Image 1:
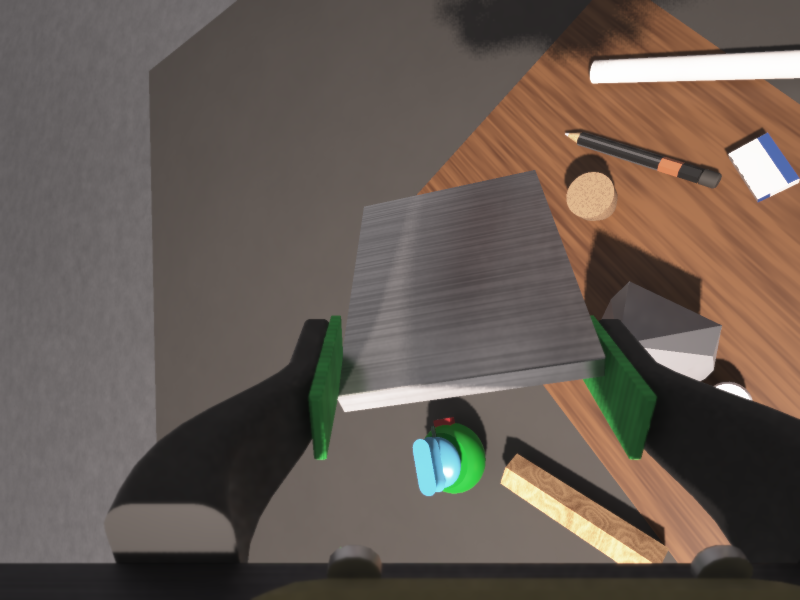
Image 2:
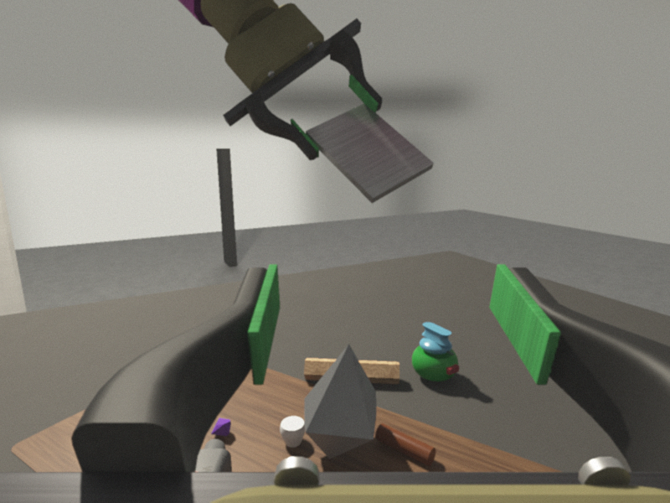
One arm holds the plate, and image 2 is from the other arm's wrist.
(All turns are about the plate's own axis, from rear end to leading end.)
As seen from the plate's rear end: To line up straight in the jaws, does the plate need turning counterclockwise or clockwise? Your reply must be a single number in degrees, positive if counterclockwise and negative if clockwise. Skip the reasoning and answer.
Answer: -15

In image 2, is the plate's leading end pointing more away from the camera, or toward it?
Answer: toward

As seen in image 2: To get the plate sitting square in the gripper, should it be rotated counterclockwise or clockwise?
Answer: counterclockwise

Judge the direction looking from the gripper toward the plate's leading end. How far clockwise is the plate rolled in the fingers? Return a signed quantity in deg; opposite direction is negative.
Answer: -15

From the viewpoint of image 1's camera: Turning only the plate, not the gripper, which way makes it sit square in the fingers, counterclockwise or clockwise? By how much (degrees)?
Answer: clockwise, 15 degrees
